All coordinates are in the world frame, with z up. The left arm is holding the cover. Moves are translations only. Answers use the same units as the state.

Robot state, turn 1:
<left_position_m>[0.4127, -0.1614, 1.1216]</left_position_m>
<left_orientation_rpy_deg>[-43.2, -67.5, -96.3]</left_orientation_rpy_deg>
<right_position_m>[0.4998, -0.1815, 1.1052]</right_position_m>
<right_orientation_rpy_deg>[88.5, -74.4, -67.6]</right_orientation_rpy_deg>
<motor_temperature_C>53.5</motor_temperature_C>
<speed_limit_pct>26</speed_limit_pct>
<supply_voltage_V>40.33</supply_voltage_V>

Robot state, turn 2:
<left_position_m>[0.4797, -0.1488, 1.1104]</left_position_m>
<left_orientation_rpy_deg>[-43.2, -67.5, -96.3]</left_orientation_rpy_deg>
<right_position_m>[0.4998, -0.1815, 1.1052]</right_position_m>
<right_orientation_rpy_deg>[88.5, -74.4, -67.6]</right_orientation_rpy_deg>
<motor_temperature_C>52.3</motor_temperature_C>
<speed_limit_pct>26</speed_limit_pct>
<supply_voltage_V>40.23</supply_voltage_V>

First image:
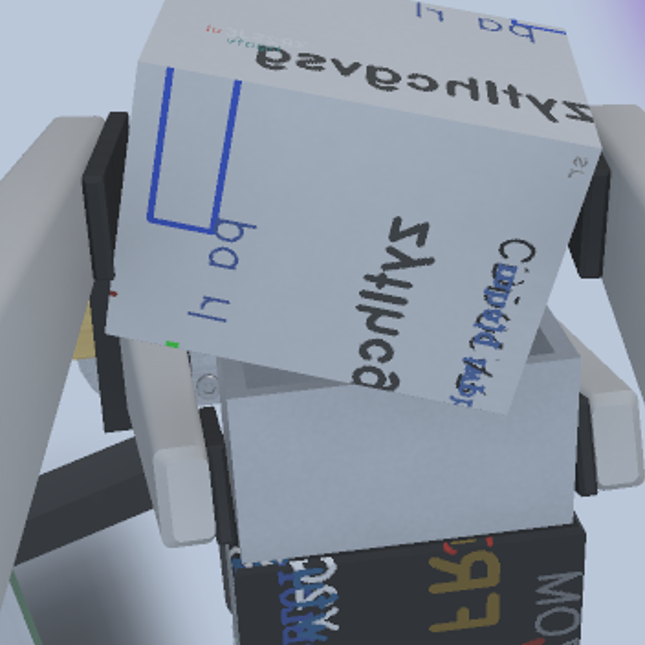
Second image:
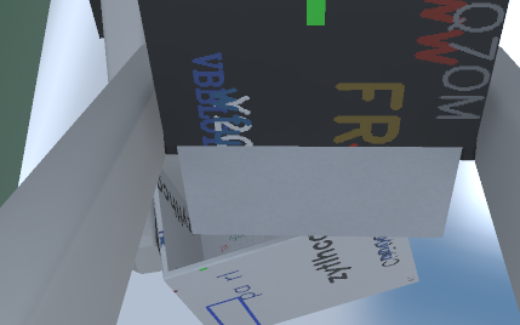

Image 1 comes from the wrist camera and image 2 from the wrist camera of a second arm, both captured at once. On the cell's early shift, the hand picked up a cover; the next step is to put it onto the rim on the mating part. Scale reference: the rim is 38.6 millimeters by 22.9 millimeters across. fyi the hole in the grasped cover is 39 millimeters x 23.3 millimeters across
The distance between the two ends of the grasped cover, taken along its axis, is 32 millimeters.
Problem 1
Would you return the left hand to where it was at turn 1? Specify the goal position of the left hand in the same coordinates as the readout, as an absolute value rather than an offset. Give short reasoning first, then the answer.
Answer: Now at [0.4797, -0.1488, 1.1104]
Move by [-0.0670, -0.0126, 0.0112]
x: 0.4797 - 0.0670 = 0.4127
y: -0.1488 - 0.0126 = -0.1614
z: 1.1104 + 0.0112 = 1.1216
Final answer: [0.4127, -0.1614, 1.1216]
